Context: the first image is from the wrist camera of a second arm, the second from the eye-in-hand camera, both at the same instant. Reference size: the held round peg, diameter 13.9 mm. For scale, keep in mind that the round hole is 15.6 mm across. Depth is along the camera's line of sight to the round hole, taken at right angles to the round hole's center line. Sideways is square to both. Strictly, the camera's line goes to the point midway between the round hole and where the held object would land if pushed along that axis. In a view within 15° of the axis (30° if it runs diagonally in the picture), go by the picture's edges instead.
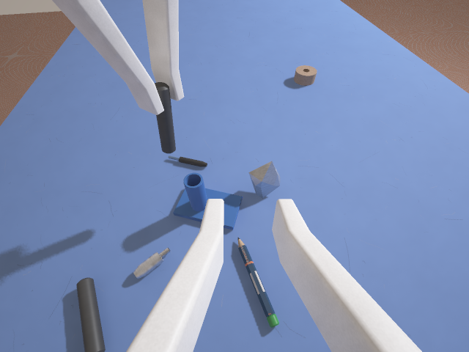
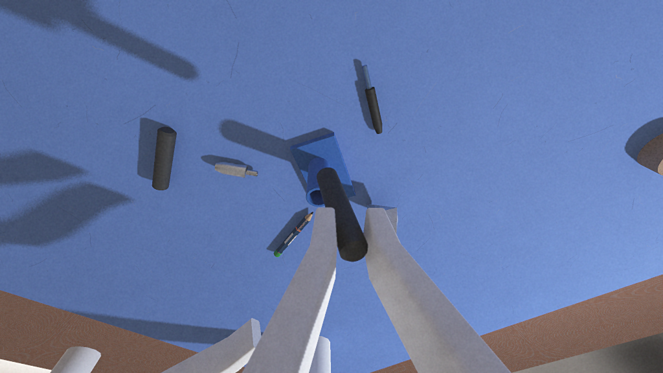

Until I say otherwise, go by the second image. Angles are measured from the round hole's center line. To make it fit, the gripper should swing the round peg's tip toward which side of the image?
Right

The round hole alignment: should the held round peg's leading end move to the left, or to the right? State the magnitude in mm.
left, 5.6 mm

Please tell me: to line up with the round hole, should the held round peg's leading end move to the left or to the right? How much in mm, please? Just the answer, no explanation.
left, 5.6 mm

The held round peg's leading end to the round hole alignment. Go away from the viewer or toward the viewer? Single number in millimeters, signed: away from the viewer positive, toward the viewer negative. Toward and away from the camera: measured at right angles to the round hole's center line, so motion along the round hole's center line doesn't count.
+33.9

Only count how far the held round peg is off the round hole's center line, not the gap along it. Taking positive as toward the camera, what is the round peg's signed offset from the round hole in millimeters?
+33.9 mm

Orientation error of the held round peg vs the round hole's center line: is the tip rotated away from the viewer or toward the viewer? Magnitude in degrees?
0°
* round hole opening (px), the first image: (193, 180)
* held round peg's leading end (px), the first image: (169, 150)
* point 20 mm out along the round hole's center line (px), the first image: (189, 167)
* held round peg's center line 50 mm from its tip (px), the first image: (162, 103)
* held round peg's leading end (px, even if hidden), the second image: (326, 174)
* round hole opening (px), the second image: (318, 197)
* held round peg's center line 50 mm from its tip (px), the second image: (346, 228)
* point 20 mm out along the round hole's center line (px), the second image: (318, 214)
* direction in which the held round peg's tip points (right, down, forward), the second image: [-0.22, -0.58, 0.79]
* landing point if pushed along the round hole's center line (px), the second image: (325, 160)
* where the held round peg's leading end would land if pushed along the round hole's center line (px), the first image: (173, 162)
